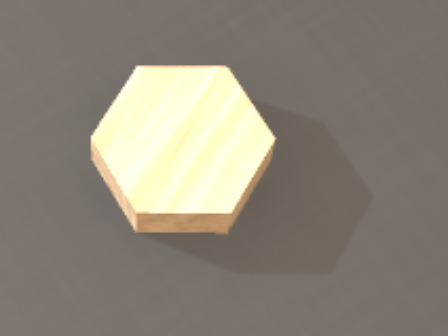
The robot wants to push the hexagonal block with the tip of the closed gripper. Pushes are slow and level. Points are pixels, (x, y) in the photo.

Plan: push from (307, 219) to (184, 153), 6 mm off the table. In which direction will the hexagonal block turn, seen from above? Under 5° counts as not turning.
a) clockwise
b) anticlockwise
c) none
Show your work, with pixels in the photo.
In the photo, it goes mostly left.
The center of mass is at (182, 149).
The push's line passes through the center of mass.
Pushing left, through the center of mass, slides it with almost no turn.
Answer: c
